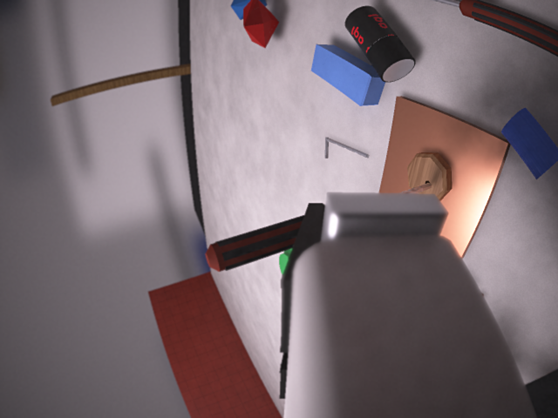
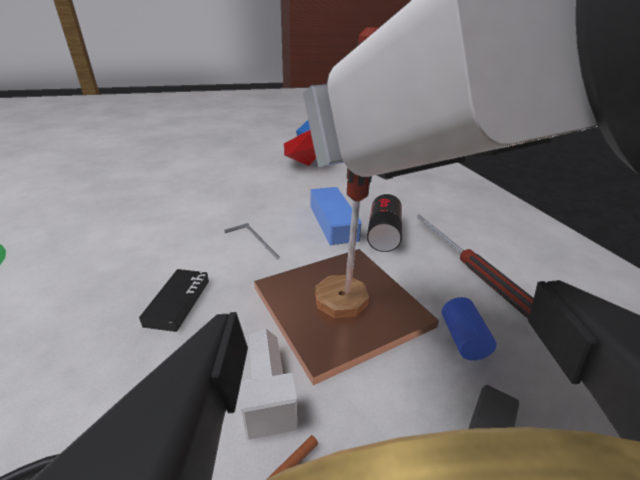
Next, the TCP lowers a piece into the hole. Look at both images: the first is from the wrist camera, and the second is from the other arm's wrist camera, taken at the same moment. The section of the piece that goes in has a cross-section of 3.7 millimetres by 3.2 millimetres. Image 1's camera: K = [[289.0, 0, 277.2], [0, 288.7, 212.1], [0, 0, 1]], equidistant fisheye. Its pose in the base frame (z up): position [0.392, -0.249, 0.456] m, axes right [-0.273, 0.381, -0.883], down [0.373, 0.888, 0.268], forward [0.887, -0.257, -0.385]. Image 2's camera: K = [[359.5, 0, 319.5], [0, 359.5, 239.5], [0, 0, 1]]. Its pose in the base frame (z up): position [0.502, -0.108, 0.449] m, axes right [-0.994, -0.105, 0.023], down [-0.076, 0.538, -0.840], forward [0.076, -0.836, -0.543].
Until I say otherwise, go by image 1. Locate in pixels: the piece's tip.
(429, 185)
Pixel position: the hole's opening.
(427, 183)
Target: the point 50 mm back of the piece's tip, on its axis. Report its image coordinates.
(373, 205)
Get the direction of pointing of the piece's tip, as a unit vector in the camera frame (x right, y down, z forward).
[0.88, -0.26, 0.39]
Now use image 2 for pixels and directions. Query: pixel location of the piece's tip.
(347, 291)
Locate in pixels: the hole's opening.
(341, 293)
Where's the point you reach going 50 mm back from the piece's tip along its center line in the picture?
(355, 216)
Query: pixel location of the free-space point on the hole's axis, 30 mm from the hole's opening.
(345, 251)
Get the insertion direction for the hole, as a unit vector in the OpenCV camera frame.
[-0.02, 0.84, 0.54]
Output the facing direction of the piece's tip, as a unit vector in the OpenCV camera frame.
[-0.03, 0.84, 0.54]
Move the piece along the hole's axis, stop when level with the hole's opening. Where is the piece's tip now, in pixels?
(347, 295)
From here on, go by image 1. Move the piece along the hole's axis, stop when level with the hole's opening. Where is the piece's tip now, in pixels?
(432, 184)
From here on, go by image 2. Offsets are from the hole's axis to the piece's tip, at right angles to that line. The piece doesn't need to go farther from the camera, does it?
Yes, it does.
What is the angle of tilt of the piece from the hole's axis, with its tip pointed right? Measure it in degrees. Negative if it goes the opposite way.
-0.6
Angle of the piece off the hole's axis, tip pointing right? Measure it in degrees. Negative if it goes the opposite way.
-0.6
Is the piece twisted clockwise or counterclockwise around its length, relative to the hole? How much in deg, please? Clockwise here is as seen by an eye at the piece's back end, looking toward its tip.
Hard to tell from this view: probably between 31.0 degrees clockwise and 8.0 degrees counterclockwise. A closer look or another angle would help.
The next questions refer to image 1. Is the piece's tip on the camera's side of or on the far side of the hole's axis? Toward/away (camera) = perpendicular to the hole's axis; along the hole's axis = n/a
camera's side
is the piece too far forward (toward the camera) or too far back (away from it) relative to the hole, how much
too far forward, 3.6 mm
